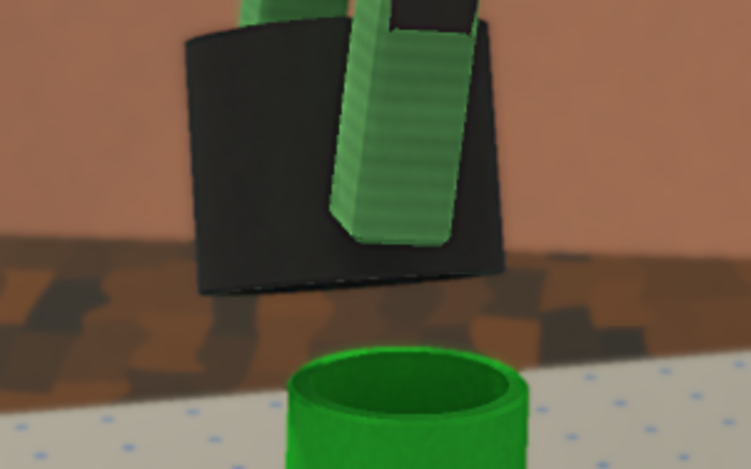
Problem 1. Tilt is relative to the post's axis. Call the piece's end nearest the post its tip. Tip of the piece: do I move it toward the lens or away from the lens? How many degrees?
Away from the lens, 18.7°
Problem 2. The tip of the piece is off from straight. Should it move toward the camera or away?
away
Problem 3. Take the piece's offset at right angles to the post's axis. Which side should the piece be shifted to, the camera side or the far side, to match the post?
The far side, 1 mm.
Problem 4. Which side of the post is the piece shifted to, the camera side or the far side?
The camera side, 1 mm.
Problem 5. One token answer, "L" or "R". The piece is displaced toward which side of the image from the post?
L
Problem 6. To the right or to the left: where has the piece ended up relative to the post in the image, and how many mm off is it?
To the left, 4 mm
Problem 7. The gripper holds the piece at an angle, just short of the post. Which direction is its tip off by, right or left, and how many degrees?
Right, 5.7 degrees
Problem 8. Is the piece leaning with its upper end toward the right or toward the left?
Its upper end is leaning toward the left.
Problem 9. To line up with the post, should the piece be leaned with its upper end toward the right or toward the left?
Its upper end should be leaned toward the right.
